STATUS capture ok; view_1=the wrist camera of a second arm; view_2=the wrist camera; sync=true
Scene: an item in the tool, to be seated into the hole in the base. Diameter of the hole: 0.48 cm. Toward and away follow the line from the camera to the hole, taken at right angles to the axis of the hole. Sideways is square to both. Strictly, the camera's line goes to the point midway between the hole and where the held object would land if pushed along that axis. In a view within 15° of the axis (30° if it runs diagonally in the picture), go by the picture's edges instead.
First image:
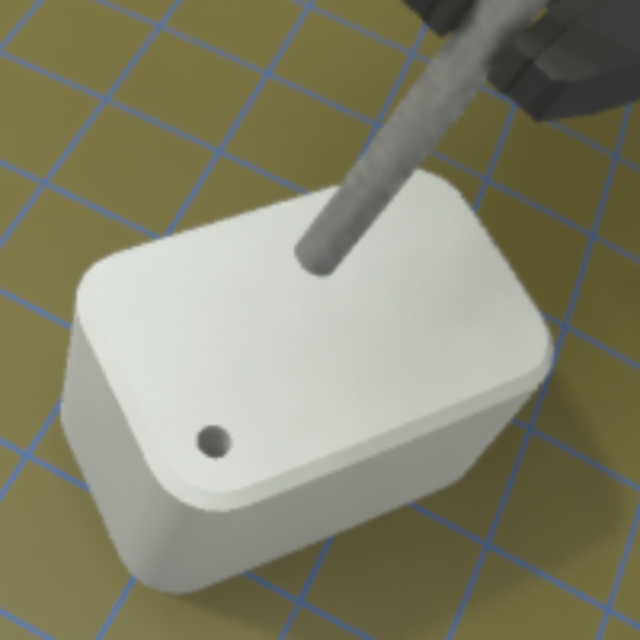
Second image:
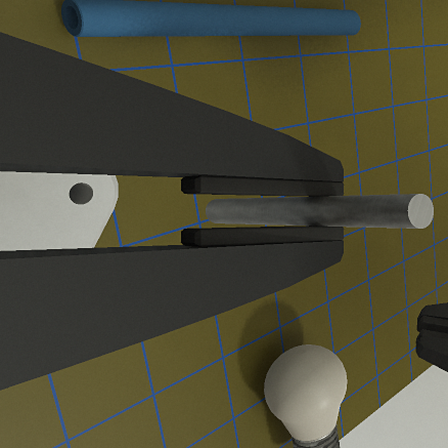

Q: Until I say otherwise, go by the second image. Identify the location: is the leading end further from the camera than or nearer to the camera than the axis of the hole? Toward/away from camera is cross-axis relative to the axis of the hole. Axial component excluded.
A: nearer
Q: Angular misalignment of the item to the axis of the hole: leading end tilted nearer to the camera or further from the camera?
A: further
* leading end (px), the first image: [315, 257]
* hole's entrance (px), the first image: [214, 441]
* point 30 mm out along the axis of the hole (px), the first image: [263, 320]
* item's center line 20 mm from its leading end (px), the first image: [418, 123]
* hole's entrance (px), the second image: [81, 193]
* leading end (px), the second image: [218, 211]
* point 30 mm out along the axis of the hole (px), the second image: [167, 213]
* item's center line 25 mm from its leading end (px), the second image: [294, 211]
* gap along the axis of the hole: 44.6 mm
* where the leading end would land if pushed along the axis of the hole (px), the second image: [81, 182]
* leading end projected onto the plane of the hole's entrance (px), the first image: [228, 453]
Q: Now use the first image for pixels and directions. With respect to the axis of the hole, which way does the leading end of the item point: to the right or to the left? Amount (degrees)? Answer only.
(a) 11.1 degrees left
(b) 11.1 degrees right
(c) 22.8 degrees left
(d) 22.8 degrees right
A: a
